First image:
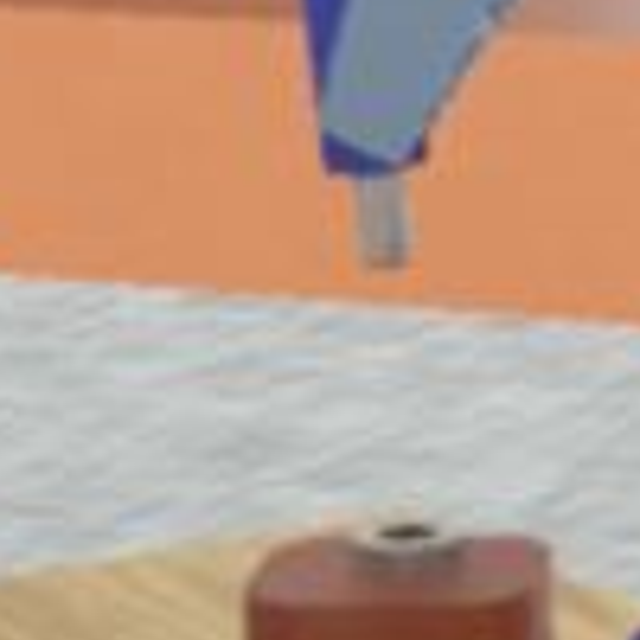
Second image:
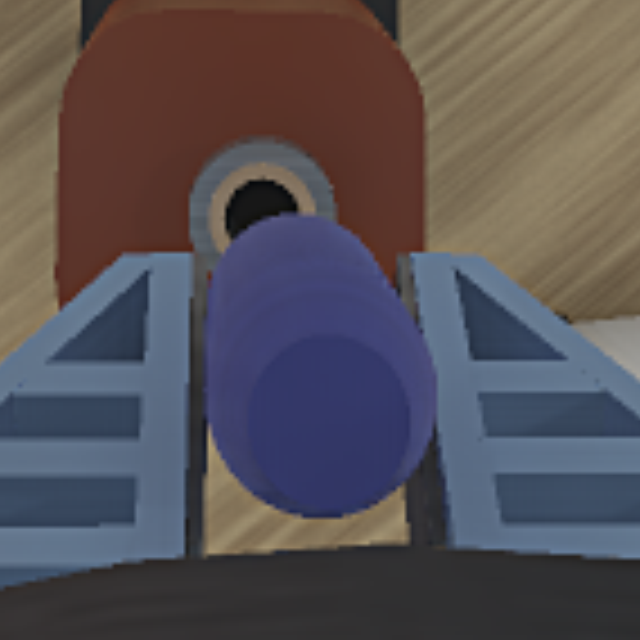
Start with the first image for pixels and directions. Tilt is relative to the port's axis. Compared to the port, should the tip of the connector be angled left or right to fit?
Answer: Left.

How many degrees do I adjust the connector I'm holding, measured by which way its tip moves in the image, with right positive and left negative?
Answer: -5°

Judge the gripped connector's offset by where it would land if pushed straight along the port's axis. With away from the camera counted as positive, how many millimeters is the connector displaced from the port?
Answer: 1.5 mm

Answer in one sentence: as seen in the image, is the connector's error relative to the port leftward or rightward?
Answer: Its error is leftward.

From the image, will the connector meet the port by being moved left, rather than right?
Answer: No

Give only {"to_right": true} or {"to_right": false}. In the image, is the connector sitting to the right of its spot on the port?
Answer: {"to_right": false}
